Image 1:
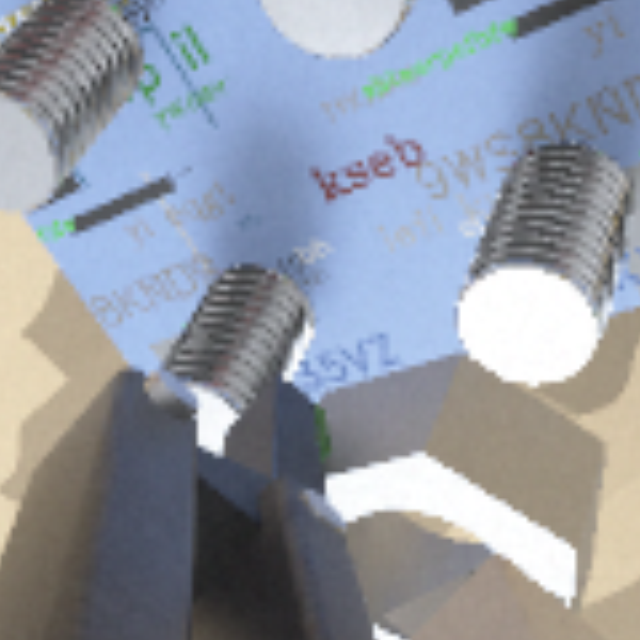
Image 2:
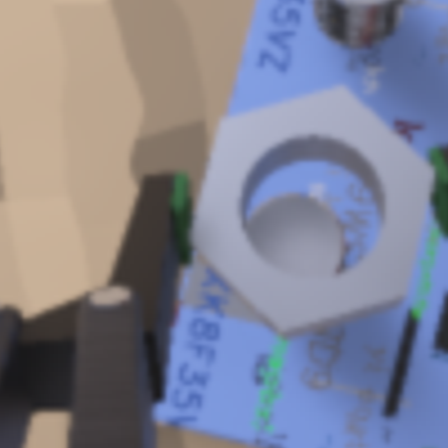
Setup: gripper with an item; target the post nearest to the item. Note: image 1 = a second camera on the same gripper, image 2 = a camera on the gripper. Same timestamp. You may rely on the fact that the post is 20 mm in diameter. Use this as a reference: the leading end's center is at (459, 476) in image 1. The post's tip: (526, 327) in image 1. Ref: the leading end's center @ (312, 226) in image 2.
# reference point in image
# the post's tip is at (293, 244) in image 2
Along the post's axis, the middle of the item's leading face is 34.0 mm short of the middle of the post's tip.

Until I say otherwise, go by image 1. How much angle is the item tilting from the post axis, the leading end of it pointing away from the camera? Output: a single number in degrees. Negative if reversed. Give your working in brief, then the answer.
Leading end at (459, 476)
10 mm back along its center line: (437, 536)
If it were straight, that would be at (440, 534)
The difference has a component of 2.6 px away from the camera
At about 6.46 px/mm, that's 2.6 / 6.46 = 0.4 mm
Its tail end leans asin(0.4 / 10) = 2° that way, so its leading end points toward the camera
Answer: -2
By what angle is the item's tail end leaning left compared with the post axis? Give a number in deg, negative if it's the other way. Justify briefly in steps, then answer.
Leading end at (459, 476)
10 mm back along its center line: (437, 536)
If it were straight, that would be at (440, 534)
The difference has a component of 2.0 px left
At about 9.13 px/mm, that's 2.0 / 9.13 = 0.2 mm
Its tail end leans asin(0.2 / 10) = 1° that way, so its leading end points right
Answer: 1
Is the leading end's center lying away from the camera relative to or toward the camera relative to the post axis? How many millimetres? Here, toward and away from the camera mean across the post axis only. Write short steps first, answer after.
Leading end at (459, 476), post at (526, 327)
Gap along the axis ≈ 34.0 mm
Pushed straight on, it lands at (515, 309)
Its miss has a component of 14.7 px toward the camera
Scale that way ≈ 6.23 px/mm
Offset = 14.7 / 6.23 = 2.4 mm
Answer: Toward, 2.4 mm
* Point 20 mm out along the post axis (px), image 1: (496, 421)
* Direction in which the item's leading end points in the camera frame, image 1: [0.35, -0.65, 0.68]
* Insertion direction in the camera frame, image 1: [0.32, -0.63, 0.71]
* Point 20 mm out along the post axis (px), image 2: (293, 231)
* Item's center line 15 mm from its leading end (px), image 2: (312, 208)
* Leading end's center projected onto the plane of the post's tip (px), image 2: (310, 249)
